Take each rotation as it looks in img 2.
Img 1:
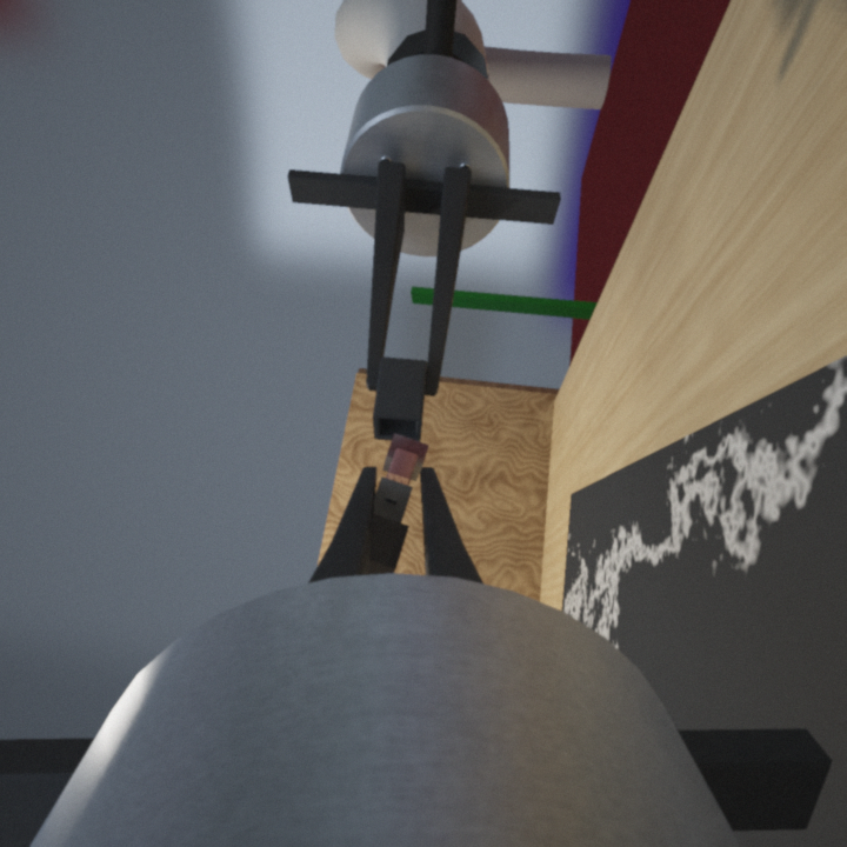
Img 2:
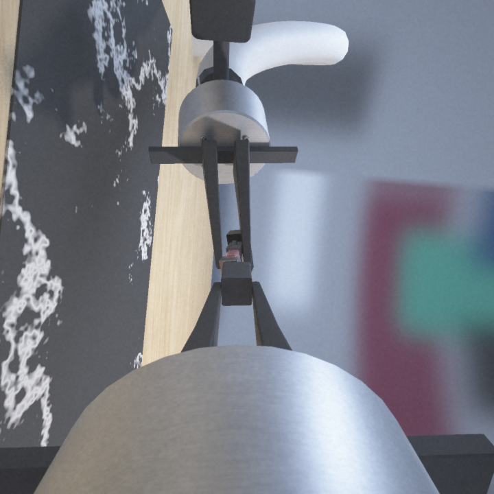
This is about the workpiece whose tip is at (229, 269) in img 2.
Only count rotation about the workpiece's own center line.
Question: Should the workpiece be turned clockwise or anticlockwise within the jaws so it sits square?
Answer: clockwise
